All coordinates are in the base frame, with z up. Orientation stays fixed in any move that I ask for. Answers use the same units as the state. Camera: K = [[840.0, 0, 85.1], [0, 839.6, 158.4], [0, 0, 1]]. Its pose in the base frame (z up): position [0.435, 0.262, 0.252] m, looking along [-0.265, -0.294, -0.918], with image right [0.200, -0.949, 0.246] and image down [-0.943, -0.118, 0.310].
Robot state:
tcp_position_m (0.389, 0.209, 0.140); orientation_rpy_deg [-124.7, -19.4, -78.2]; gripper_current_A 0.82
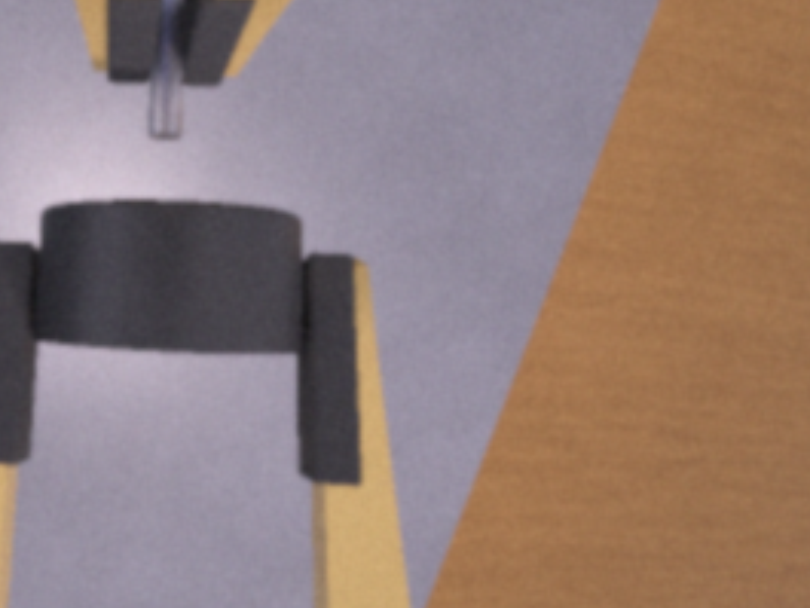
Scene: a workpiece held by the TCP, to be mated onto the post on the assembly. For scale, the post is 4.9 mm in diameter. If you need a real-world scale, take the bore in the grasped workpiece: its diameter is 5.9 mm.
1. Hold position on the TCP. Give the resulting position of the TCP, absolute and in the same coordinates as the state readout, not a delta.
(0.389, 0.209, 0.140)
